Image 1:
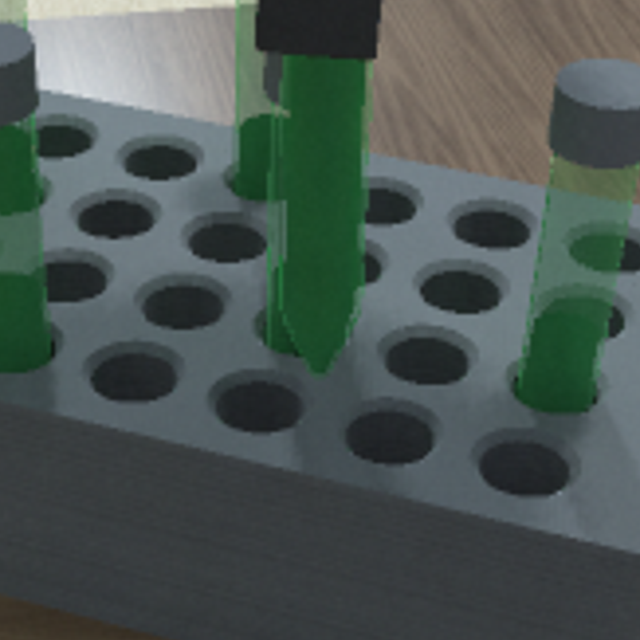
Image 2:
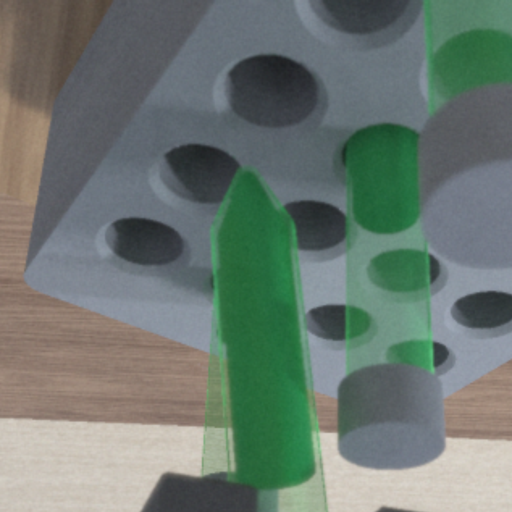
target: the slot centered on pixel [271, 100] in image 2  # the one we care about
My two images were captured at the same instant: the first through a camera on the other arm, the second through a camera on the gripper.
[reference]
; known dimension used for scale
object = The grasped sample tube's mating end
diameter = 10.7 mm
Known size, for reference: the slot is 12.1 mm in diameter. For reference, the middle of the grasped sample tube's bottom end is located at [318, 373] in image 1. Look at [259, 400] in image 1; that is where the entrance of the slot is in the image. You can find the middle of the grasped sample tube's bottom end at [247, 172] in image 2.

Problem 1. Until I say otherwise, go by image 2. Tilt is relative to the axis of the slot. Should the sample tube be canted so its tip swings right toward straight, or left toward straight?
Right
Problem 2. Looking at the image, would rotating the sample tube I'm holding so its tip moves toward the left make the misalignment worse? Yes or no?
Yes
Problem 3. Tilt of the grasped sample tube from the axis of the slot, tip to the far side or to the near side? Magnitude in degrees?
0°
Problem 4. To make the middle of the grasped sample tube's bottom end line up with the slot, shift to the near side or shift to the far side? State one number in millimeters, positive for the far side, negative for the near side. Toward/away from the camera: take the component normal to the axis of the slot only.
-7
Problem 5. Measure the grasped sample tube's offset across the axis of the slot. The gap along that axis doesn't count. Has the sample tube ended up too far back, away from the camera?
Yes
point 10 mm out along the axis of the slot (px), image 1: [261, 338]
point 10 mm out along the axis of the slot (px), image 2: [268, 160]
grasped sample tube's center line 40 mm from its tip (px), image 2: [273, 446]
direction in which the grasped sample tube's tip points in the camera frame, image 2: [-0.12, -0.91, 0.39]
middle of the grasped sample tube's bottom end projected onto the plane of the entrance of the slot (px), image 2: [249, 140]
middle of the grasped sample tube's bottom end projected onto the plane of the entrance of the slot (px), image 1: [316, 406]
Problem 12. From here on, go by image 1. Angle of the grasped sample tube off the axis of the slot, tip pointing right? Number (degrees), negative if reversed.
1
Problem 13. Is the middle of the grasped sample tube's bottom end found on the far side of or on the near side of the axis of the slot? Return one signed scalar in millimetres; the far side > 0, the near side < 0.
-1
